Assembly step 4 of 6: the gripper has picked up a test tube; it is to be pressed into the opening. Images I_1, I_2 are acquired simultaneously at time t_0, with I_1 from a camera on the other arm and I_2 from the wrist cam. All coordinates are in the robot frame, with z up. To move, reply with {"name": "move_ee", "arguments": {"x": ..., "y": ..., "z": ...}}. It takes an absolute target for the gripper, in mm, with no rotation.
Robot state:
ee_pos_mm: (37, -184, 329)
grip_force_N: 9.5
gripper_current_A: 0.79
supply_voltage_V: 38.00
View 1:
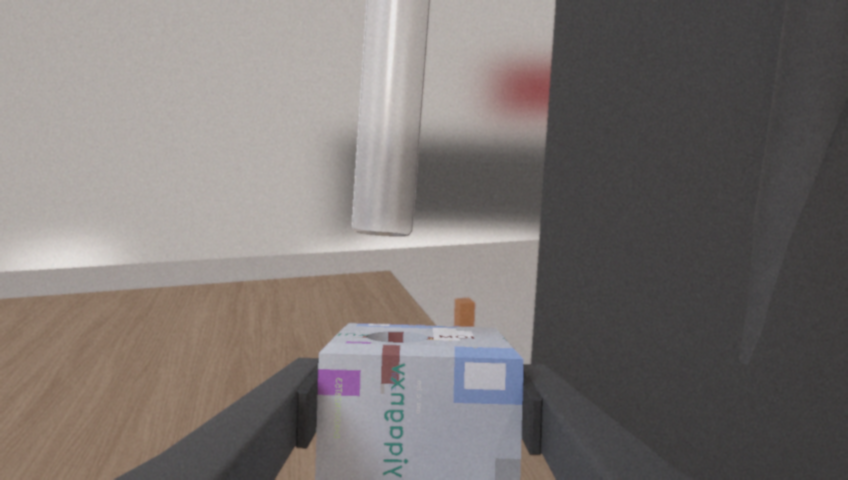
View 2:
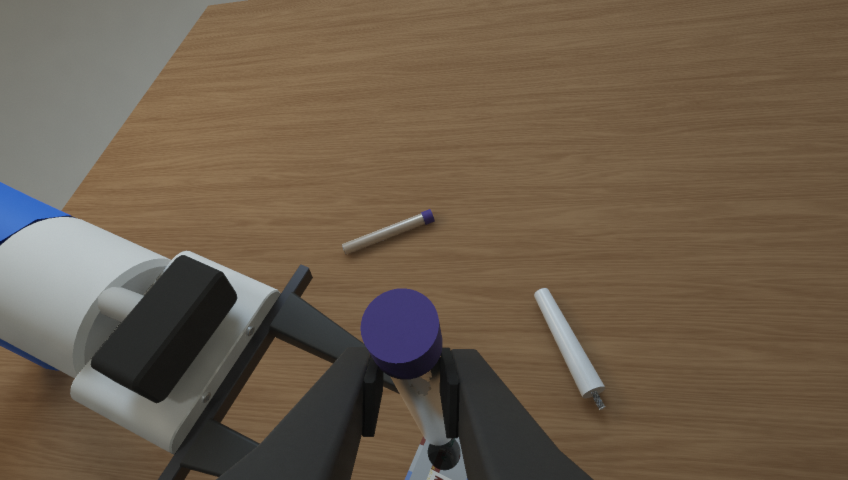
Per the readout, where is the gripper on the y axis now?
-184

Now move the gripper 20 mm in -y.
{"name": "move_ee", "arguments": {"x": 37, "y": -204, "z": 329}}
